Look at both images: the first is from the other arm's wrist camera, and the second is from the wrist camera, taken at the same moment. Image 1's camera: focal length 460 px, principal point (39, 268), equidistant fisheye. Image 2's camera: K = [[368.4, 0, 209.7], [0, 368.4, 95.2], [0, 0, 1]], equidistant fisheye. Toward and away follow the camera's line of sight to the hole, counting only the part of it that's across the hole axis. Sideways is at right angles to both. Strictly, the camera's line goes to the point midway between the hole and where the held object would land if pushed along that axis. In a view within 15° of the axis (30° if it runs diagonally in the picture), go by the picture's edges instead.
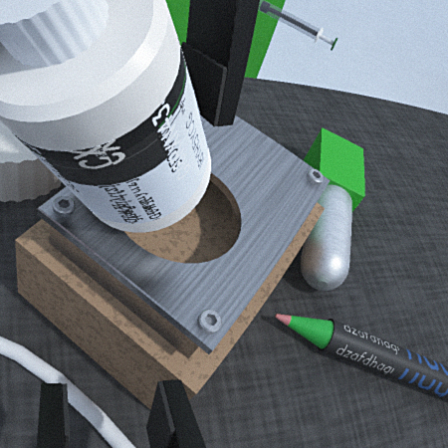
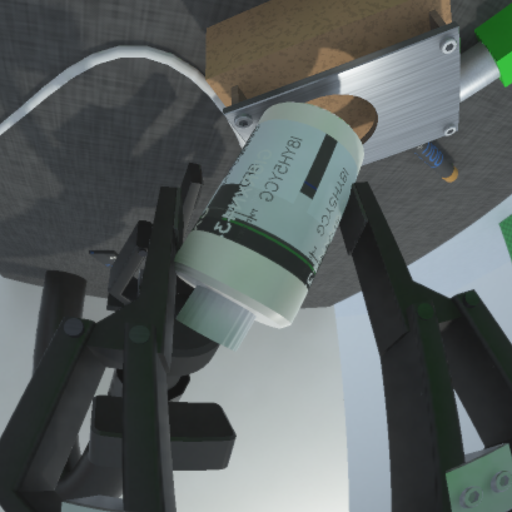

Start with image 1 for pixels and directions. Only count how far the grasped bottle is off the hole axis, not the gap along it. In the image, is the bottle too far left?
Yes
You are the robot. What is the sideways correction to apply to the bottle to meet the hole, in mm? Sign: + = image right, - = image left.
+13.0 mm
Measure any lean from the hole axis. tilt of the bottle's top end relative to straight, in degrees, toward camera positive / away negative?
+26°
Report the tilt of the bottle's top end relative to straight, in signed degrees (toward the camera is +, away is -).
+26°
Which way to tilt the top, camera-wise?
Away from the camera.
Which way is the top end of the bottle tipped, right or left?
It's tipped left.
